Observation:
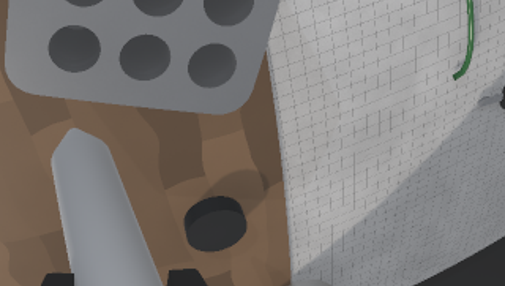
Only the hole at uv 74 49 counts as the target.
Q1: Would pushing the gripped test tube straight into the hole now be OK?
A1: No. Tilt the gripped test tube's tail end 9.1 degrees to the left and 6.0 degrees further from the camera, pivoting on its tip. Move the gripped test tube 1 mm to the left and 10 mm nearer to the camera. Then guide it straight in.
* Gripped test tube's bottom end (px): (74, 134)
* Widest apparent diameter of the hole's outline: 52 px
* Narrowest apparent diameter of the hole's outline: 47 px
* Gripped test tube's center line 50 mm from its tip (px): (110, 262)
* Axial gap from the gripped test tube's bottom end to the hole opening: 33 mm
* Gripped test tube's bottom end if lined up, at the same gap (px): (70, 103)
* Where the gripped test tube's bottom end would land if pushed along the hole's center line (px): (77, 76)
